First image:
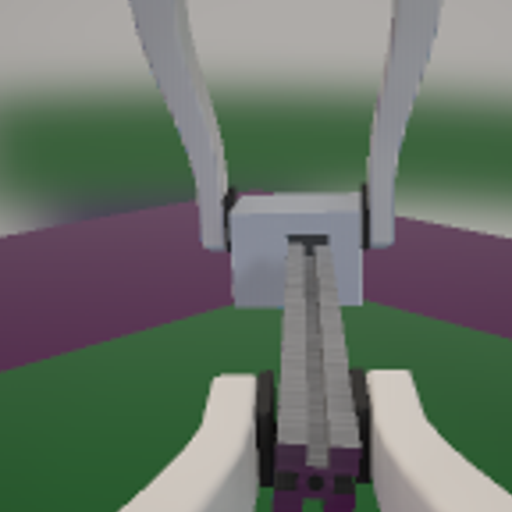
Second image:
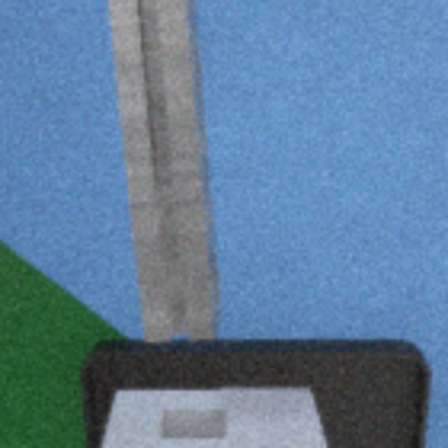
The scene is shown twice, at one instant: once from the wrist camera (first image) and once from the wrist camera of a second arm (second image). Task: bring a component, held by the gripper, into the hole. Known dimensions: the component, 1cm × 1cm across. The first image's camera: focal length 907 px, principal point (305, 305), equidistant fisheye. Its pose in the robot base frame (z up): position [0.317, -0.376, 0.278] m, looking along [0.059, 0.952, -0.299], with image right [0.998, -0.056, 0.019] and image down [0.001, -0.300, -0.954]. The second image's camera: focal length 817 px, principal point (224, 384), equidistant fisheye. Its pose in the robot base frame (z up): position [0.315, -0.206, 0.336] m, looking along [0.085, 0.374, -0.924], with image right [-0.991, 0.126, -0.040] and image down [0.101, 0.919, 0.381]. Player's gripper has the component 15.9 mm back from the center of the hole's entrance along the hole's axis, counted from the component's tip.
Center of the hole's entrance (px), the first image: (308, 254)
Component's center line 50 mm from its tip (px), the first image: (310, 330)
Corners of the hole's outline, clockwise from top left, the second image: (160, 409), (226, 409), (227, 437), (156, 438)
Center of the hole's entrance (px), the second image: (192, 423)
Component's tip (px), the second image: (184, 328)
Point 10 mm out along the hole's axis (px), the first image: (305, 265)
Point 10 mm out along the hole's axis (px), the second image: (191, 362)
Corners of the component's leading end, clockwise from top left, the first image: (287, 243), (330, 246), (327, 287), (285, 284)
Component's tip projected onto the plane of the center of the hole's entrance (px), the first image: (311, 248)
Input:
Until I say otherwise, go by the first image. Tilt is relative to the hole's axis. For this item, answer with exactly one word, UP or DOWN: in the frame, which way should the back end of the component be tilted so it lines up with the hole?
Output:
DOWN
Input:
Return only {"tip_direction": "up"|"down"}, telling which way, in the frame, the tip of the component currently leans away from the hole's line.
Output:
{"tip_direction": "down"}
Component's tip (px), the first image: (307, 265)
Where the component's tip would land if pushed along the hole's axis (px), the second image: (186, 427)
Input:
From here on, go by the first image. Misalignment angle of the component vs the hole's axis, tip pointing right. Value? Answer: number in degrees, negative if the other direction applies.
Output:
-4
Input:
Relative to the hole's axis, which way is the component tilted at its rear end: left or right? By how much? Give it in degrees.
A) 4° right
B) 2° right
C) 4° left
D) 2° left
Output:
A
